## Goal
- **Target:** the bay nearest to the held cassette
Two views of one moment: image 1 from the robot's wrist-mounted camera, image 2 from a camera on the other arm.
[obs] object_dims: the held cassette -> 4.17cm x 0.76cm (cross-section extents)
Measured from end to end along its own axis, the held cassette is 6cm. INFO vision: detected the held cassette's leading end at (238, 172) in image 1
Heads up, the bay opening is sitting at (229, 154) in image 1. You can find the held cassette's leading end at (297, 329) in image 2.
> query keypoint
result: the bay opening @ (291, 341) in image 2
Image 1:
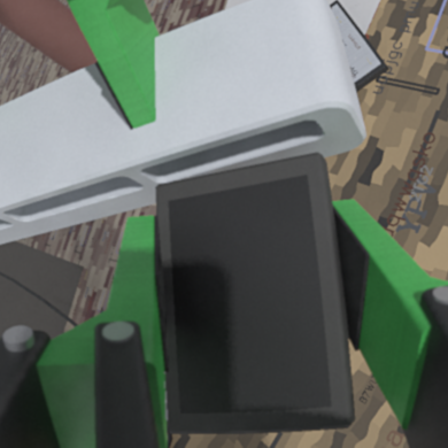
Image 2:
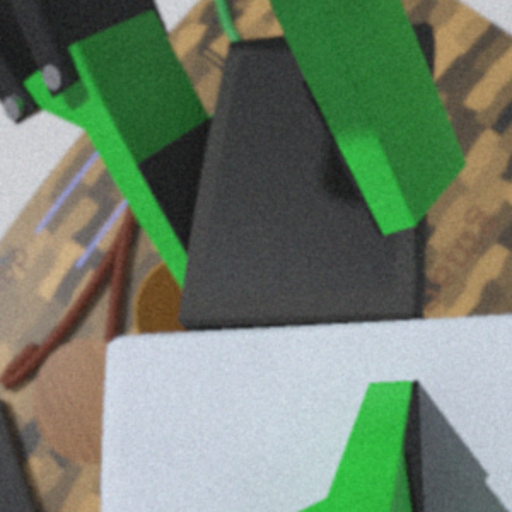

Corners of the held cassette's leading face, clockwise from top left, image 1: (158, 184), (317, 151), (323, 159), (168, 189)
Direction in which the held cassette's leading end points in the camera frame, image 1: [-0.06, -0.94, 0.33]
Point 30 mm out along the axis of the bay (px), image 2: (297, 171)
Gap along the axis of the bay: 3.2 mm
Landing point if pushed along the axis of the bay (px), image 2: (296, 348)
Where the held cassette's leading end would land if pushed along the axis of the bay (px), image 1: (237, 159)

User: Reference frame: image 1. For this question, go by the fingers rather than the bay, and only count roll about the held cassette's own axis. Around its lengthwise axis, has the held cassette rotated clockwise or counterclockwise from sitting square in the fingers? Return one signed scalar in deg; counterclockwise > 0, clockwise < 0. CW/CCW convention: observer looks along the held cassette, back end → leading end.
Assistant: 25

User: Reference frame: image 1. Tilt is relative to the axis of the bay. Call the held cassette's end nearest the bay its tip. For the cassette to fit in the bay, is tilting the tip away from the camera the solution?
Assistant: Yes

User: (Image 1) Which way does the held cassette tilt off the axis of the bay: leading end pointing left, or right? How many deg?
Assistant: 1° right

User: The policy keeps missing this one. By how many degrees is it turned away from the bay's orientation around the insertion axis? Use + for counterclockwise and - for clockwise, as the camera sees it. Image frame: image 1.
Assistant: -4°

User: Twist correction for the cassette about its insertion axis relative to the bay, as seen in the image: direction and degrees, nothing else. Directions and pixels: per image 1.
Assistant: counterclockwise 4°

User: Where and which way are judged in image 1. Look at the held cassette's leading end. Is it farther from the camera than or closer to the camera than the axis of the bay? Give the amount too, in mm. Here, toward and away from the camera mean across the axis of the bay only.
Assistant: 3.7 mm farther

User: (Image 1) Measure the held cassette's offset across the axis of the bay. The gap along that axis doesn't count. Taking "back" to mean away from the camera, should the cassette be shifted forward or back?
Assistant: forward
